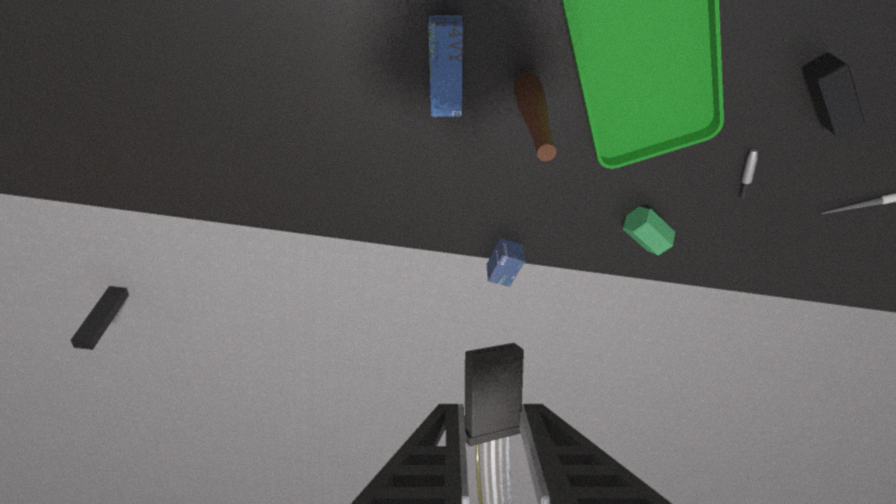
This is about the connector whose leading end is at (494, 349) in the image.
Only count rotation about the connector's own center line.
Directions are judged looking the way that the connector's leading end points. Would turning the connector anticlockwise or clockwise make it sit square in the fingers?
anticlockwise
